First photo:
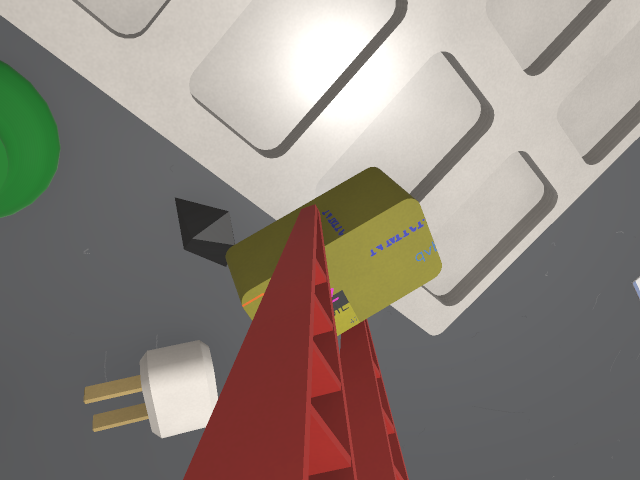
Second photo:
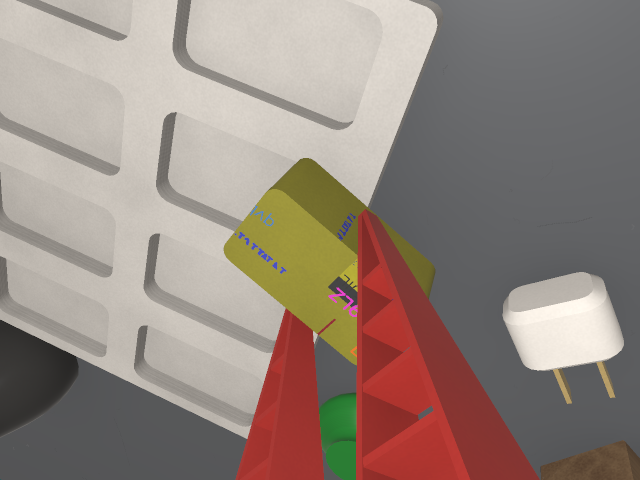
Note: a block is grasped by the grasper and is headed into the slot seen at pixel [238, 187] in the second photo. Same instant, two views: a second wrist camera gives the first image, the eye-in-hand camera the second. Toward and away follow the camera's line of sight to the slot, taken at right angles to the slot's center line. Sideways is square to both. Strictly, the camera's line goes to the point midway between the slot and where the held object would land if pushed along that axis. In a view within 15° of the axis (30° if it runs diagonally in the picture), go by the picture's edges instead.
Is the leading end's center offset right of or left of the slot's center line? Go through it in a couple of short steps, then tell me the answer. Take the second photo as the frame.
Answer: Leading end at (344, 242), slot at (238, 187)
Gap along the axis ≈ 1.5 mm
Pushed straight in, it lands at (345, 240)
Its miss has a component of 116.2 px right
Scale that way ≈ 3.16 px/mm
Offset = 116.2 / 3.16 = 36.8 mm
=> Right
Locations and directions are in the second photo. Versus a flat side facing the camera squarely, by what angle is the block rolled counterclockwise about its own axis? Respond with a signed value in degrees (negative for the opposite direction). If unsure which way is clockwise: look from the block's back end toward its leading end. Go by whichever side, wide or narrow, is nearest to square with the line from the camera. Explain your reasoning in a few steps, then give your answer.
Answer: Across its leading end, its midline runs from (278, 185) to (408, 297)
Square to the camera, that would run from (269, 199) to (419, 286)
So it's rolled about 12° clockwise
=> -12
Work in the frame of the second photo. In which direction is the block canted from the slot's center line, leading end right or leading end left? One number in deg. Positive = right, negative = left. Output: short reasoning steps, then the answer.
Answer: Leading end at (344, 242)
20 mm back along its center line: (324, 275)
If it were straight, that would be at (325, 275)
The difference has a component of 0.2 px left
At about 3.53 px/mm, that's 0.2 / 3.53 = 0.1 mm
Its back end leans asin(0.1 / 20) = 0° that way
=> 0
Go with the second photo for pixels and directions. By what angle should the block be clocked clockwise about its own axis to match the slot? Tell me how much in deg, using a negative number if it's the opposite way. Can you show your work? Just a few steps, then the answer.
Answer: Across its leading end, its midline runs from (278, 185) to (408, 297)
Matched to the slot, that would run from (266, 209) to (424, 277)
So it's rolled about 20° clockwise
=> -20
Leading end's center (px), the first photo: (319, 243)
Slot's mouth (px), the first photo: (406, 154)
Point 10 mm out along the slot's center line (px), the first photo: (422, 165)
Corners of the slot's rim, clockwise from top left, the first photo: (443, 42), (500, 117), (375, 249), (307, 193)
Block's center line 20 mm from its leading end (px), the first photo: (342, 276)
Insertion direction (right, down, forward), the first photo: [-0.32, -0.47, 0.82]
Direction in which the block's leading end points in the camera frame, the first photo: [-0.32, -0.47, 0.82]
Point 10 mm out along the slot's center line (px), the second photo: (223, 200)
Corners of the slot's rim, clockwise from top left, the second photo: (165, 106), (335, 177), (306, 262), (154, 196)
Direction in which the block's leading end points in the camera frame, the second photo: [0.30, -0.47, 0.83]
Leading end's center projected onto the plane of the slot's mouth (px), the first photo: (318, 241)
